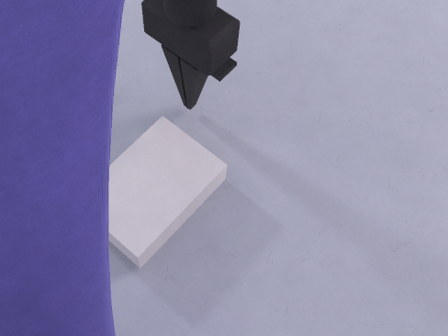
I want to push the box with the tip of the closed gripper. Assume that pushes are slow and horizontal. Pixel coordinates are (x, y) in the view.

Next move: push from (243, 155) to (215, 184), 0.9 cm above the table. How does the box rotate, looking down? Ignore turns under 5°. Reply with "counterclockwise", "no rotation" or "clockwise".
clockwise
